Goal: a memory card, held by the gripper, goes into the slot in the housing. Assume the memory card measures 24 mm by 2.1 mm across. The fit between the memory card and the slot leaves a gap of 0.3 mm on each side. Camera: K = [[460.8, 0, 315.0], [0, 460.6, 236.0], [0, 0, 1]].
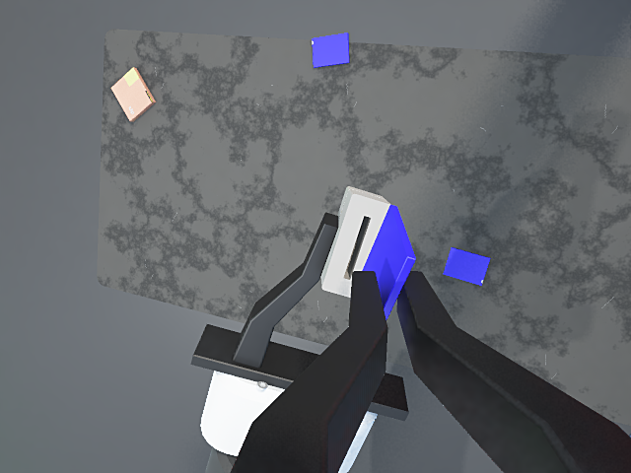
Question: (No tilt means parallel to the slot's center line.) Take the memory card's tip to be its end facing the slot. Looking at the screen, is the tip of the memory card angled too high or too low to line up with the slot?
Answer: Too high
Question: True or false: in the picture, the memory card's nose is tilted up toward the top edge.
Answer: True
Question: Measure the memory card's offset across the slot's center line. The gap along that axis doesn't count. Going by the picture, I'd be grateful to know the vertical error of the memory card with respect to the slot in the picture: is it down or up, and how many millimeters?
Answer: Up, 10.1 mm
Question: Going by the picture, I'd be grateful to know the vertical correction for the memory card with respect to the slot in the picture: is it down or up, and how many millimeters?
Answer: Down, 10.1 mm
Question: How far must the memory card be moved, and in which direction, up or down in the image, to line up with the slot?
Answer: 10.1 mm down
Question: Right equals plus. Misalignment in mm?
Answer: 2.8 mm
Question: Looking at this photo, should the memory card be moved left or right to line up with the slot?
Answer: It should be moved left.
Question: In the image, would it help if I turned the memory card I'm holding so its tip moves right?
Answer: No
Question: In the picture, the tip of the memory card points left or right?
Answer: right
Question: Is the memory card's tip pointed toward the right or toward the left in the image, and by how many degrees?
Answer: Toward the right, 2°
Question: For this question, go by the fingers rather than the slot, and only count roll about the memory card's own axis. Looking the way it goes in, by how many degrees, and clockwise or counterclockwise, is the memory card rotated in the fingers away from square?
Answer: It's rotated 19° clockwise away from square.
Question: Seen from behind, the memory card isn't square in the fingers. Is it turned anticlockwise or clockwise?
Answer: clockwise
